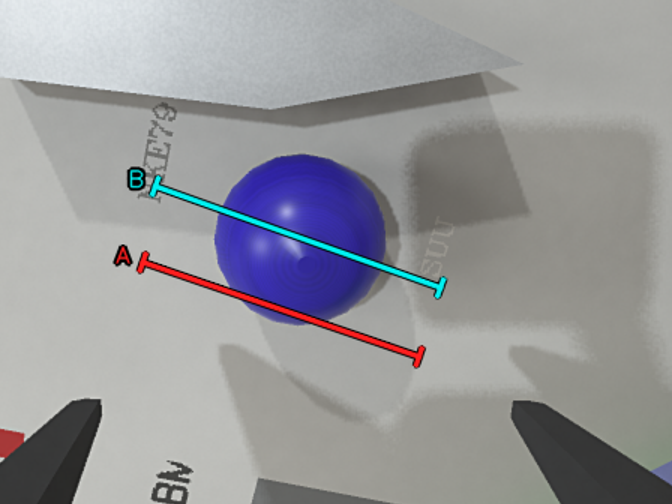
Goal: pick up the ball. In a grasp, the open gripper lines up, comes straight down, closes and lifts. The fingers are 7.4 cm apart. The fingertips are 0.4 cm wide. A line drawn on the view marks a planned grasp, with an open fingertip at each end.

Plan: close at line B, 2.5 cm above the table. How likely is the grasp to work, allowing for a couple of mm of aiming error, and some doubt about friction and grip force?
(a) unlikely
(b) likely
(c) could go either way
b
